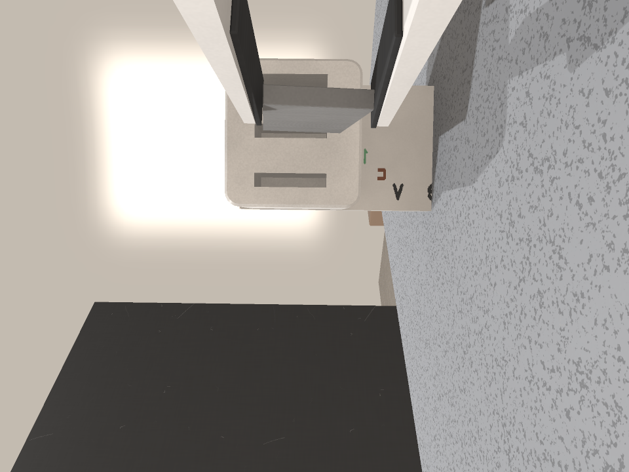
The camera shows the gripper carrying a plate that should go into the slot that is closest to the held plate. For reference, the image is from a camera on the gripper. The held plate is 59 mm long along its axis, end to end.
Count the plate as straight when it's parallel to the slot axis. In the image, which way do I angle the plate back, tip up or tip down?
Tip down
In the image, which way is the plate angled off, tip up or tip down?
Tip up
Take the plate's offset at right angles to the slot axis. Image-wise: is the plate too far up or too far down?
Too far down
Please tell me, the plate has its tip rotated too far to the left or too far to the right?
Too far to the left.
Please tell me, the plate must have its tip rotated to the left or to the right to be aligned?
To the right.
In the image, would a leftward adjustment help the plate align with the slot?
Yes
